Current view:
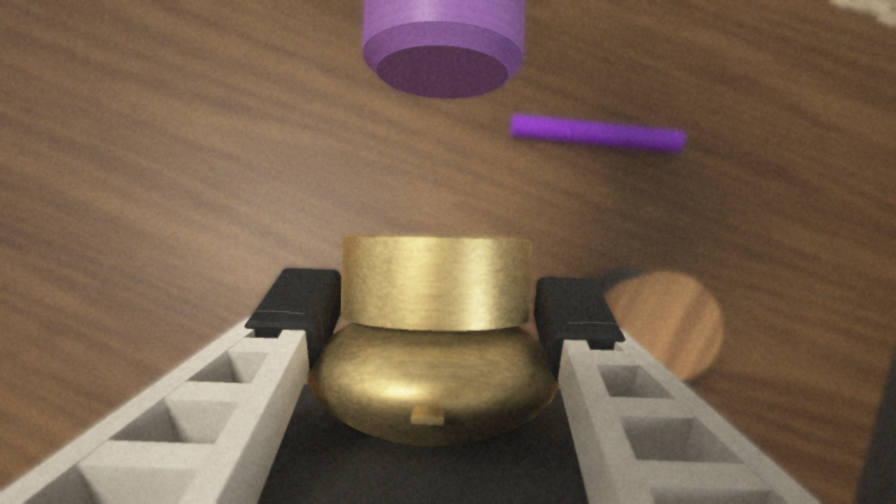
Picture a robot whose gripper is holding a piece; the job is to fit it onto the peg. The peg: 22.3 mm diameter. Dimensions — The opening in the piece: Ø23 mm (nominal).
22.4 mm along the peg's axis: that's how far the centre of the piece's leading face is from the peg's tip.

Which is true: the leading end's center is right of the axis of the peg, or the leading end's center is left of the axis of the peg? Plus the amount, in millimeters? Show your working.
Leading end at (437, 238), peg at (442, 75)
Gap along the axis ≈ 22.4 mm
Pushed straight on, it lands at (442, 89)
Its miss has a component of 0.9 px right
Scale that way ≈ 6.91 px/mm
Offset = 0.9 / 6.91 = 0.1 mm
=> 0.1 mm right

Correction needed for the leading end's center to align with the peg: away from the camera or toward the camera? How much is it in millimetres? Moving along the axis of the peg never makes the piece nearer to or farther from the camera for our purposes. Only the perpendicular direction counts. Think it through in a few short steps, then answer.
Leading end at (437, 238), peg at (442, 75)
Gap along the axis ≈ 22.4 mm
Pushed straight on, it lands at (442, 89)
Its miss has a component of 13.6 px away from the camera
Scale that way ≈ 2.7 px/mm
Offset = 13.6 / 2.7 = 5.0 mm
=> 5.0 mm toward

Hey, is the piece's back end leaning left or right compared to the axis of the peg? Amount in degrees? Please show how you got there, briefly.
Leading end at (437, 238)
30 mm back along its center line: (432, 442)
If it were straight, that would be at (429, 446)
The difference has a component of 2.4 px right
At about 6.88 px/mm, that's 2.4 / 6.88 = 0.3 mm
Its back end leans asin(0.3 / 30) = 1° that way, so its leading end points left
=> 1° right

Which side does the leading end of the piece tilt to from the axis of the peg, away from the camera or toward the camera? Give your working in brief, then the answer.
Leading end at (437, 238)
30 mm back along its center line: (432, 442)
If it were straight, that would be at (429, 446)
The difference has a component of 3.5 px away from the camera
At about 2.24 px/mm, that's 3.5 / 2.24 = 1.6 mm
Its back end leans asin(1.6 / 30) = 3° that way, so its leading end points toward the camera
=> Toward

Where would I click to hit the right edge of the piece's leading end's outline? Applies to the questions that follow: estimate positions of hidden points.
(529, 240)

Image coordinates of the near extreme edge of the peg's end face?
(443, 45)

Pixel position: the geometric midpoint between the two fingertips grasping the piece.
(438, 293)

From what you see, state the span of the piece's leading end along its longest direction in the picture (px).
188

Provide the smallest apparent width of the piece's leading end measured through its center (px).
6

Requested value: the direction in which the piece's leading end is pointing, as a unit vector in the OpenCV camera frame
[0.02, -1.00, 0.00]
